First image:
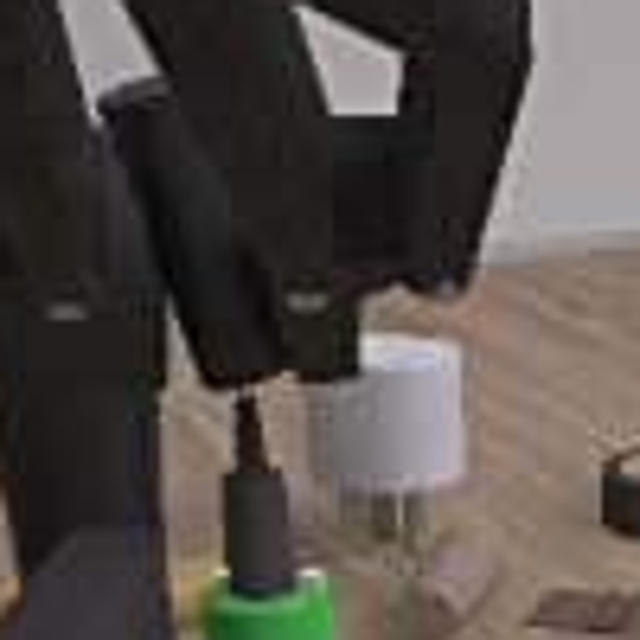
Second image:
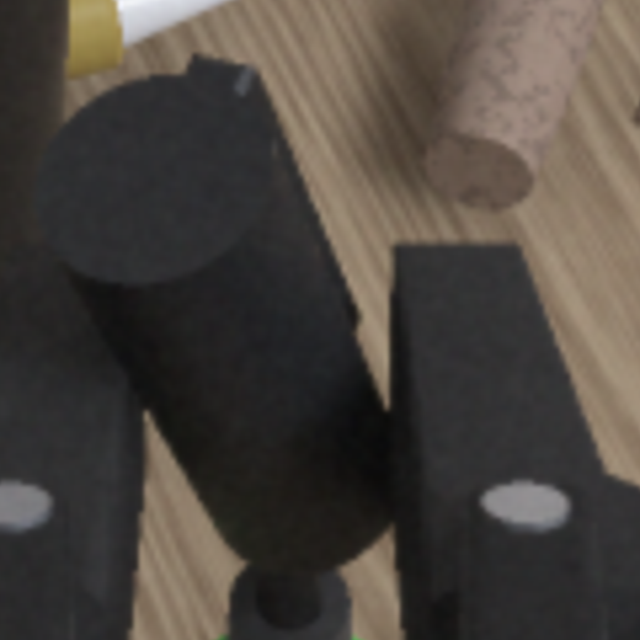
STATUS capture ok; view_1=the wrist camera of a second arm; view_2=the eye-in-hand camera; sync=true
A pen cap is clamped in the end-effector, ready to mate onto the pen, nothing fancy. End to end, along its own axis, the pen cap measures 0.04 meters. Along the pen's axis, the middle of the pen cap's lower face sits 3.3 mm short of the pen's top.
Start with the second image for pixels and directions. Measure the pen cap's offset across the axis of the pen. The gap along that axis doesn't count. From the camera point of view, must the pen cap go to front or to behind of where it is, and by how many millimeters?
To front, 0.8 mm
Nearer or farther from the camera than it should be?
farther
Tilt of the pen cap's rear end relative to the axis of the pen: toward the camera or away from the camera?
Toward
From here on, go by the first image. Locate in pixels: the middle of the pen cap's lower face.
(251, 370)
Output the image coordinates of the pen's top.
(244, 396)
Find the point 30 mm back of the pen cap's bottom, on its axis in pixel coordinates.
(174, 159)
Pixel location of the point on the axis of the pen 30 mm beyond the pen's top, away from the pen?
(223, 172)
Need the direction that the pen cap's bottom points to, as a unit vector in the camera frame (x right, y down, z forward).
[0.23, 0.85, 0.48]
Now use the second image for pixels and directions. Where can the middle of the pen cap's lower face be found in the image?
(307, 483)
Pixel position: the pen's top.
(290, 519)
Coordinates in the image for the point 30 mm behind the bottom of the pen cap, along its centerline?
(196, 262)
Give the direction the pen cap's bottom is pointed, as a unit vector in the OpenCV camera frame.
[0.24, 0.47, 0.85]
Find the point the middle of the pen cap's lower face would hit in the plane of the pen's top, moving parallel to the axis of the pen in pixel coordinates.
(307, 509)
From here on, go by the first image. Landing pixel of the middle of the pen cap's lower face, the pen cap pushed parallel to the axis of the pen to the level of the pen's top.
(254, 394)
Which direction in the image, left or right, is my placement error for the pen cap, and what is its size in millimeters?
Right, 1.2 mm
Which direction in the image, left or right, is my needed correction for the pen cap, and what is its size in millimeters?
Left, 1.2 mm
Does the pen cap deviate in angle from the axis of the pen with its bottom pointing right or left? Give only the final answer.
Right
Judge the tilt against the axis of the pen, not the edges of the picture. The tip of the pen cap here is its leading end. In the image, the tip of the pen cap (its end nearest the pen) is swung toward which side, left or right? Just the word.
right
